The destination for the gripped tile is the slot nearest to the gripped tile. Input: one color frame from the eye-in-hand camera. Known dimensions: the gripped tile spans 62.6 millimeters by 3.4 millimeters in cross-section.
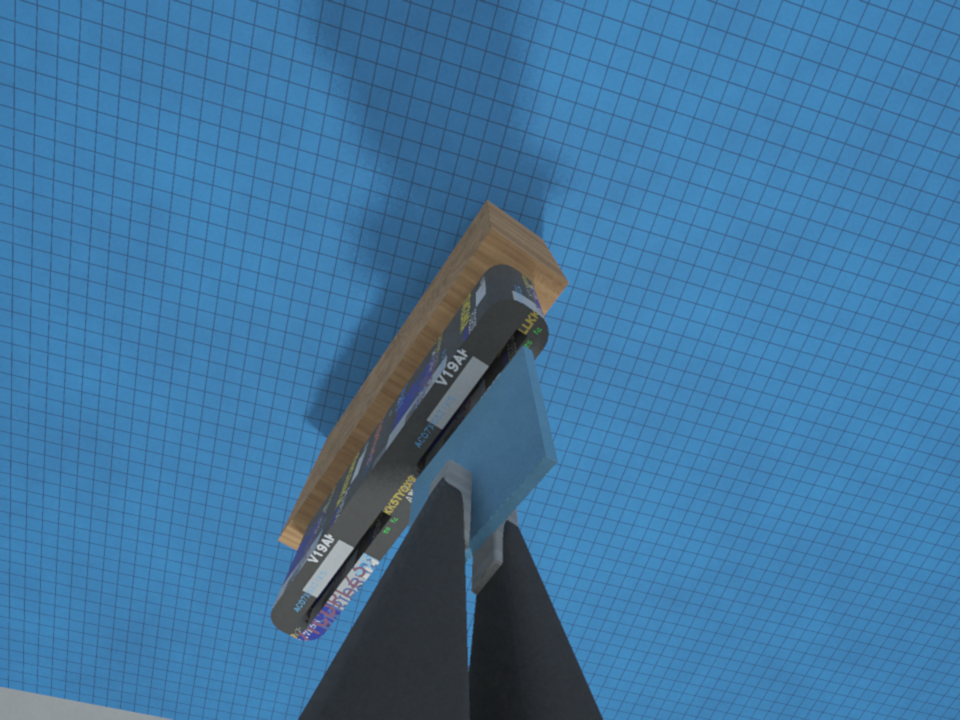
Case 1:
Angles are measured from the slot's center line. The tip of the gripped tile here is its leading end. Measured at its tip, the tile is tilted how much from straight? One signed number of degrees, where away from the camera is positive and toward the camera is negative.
-6°
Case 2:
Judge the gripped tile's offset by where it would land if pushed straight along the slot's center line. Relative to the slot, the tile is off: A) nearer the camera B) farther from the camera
B
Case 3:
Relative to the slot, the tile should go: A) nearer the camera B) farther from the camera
A
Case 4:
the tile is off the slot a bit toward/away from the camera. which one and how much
away, 1.7 mm
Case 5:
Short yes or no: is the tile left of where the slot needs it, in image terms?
No
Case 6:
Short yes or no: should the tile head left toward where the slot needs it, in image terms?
Yes
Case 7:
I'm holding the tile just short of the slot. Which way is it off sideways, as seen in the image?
Right.
